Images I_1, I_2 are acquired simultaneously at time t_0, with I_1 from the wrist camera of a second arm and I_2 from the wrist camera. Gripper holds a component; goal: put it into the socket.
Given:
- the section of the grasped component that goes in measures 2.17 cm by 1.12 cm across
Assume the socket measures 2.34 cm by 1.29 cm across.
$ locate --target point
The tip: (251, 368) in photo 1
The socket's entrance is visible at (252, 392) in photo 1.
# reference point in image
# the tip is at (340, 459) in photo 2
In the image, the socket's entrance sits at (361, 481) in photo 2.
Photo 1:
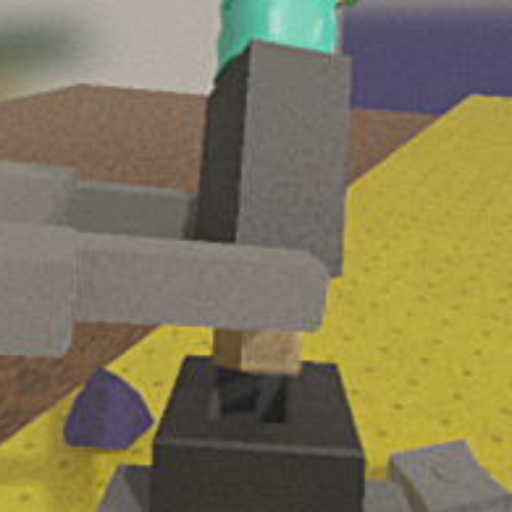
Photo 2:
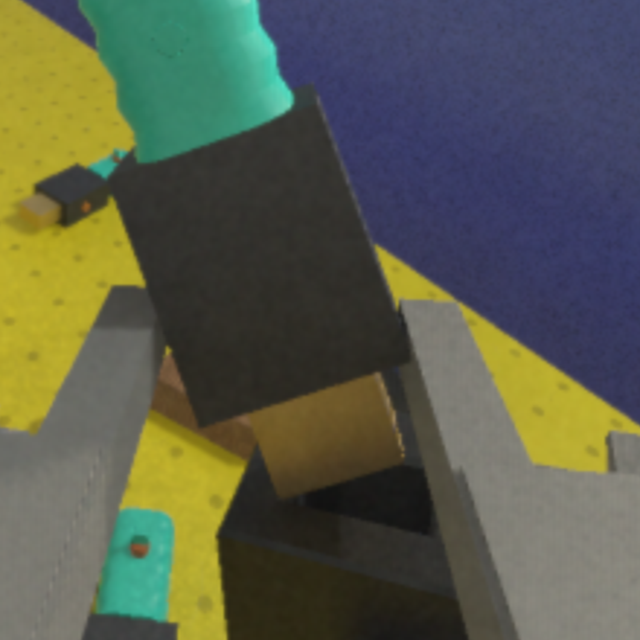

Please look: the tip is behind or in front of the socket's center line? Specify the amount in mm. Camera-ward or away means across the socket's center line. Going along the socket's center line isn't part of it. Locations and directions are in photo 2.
Behind, 1 mm
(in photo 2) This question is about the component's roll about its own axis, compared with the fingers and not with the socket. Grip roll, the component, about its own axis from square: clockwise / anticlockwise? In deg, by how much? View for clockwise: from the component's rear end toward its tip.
Clockwise, 0.4 degrees
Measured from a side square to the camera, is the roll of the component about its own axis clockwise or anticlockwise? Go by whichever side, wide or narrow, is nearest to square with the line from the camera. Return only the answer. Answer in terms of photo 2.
Clockwise
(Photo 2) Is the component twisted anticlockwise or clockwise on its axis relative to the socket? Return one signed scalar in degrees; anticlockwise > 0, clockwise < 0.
18.1
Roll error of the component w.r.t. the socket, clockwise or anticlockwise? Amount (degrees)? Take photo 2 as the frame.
Anticlockwise, 18.1 degrees
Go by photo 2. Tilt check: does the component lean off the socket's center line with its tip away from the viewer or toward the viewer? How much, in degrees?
Toward, 6.5 degrees
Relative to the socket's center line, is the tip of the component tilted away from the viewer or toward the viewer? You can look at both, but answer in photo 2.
Toward
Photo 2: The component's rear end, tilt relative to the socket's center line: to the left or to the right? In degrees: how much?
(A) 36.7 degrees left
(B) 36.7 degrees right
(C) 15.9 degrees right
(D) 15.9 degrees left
D
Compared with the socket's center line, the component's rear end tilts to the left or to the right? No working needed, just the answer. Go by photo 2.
Left
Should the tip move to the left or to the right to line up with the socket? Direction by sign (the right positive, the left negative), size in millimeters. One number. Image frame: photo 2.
3
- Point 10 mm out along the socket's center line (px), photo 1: (253, 341)
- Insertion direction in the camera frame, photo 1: [-0.03, 1.00, 0.07]
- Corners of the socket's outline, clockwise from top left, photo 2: (304, 439), (436, 466), (428, 530), (283, 496)
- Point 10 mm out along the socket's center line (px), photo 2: (357, 428)
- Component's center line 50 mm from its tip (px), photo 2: (237, 183)
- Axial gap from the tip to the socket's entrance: 4 mm
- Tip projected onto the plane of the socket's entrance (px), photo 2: (342, 477)
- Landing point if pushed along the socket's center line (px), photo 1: (251, 386)
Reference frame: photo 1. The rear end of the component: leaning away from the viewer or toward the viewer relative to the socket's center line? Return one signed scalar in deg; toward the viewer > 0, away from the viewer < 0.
-17.1
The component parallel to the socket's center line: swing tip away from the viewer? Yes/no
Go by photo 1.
Yes
